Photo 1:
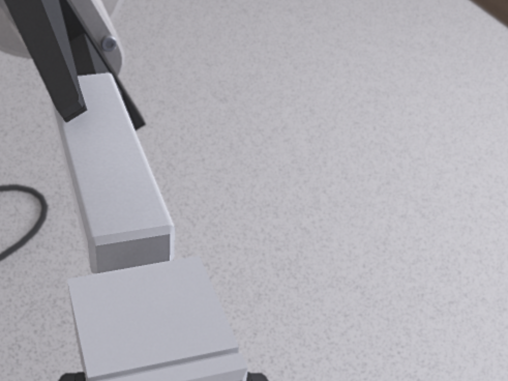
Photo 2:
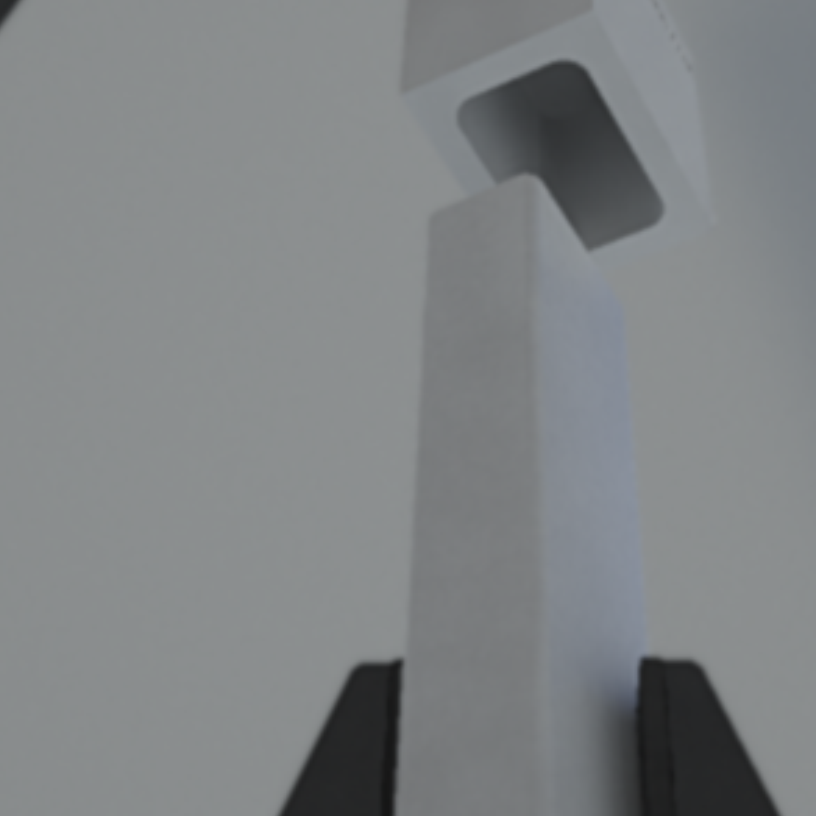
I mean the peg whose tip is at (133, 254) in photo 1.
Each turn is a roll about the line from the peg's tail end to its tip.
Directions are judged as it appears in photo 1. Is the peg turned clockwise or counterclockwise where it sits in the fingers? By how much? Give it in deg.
clockwise, 27 deg
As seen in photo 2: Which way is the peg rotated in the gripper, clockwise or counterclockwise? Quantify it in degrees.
counterclockwise, 27 deg
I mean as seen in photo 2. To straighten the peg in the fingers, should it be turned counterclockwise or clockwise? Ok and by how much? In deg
clockwise, 27 deg
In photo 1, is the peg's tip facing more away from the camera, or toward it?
toward
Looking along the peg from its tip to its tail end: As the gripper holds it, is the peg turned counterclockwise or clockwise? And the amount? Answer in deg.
clockwise, 27 deg
